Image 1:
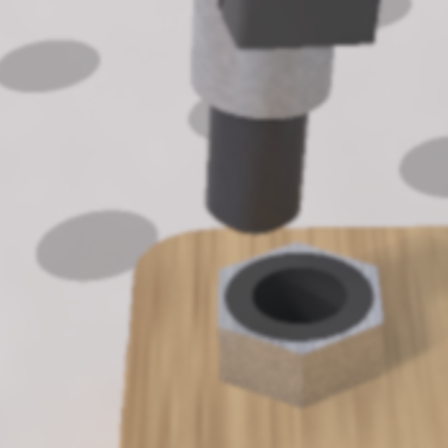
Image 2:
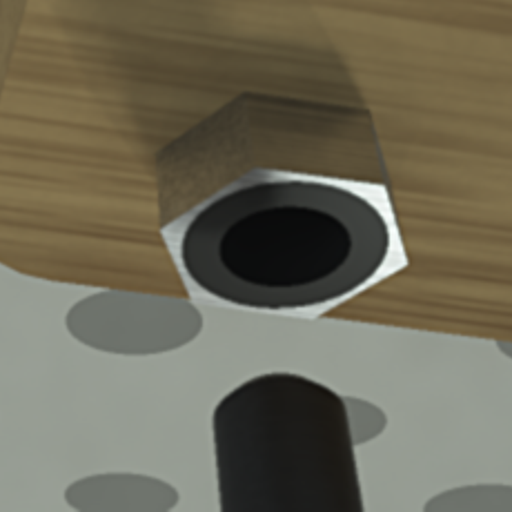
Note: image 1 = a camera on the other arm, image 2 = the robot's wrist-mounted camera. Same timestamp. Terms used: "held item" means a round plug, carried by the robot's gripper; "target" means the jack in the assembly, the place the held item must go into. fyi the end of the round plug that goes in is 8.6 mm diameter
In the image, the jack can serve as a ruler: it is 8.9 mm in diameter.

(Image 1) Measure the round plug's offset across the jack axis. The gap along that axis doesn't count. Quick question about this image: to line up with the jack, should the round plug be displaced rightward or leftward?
It should be displaced rightward.

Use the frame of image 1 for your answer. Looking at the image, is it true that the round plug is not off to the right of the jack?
Yes

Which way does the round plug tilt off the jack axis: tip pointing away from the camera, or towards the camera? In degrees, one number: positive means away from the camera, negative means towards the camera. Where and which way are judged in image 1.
-1

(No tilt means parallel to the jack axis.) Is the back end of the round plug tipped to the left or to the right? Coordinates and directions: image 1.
right

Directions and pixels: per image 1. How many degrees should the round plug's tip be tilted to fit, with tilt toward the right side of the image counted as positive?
4°
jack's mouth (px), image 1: (299, 295)
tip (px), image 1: (252, 216)
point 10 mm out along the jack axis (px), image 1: (300, 208)
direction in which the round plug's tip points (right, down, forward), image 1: [-0.18, 0.81, 0.55]
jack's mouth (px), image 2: (284, 247)
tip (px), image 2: (277, 401)
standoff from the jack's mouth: 0.0090 m
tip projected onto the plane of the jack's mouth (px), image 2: (263, 283)
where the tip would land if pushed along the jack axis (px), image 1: (253, 295)

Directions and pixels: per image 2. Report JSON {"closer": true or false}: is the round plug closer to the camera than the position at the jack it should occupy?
{"closer": false}
